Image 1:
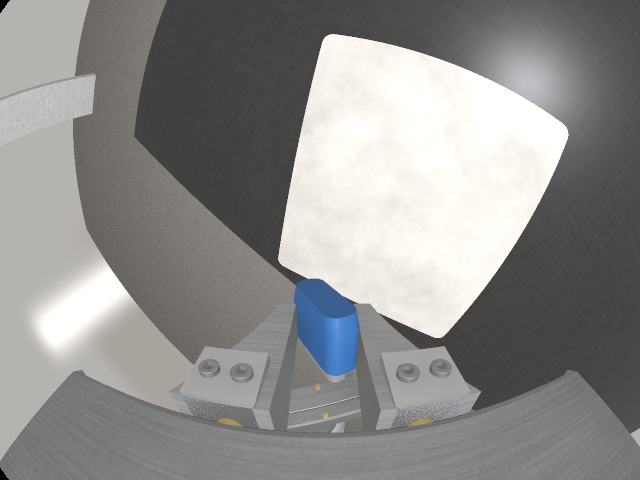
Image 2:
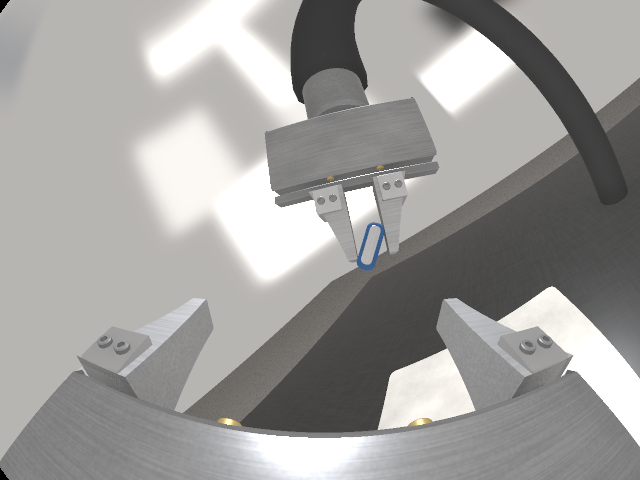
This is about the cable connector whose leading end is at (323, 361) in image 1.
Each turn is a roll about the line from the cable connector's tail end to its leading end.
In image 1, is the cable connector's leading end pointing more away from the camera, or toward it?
away

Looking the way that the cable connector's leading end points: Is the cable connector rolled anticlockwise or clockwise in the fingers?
anticlockwise
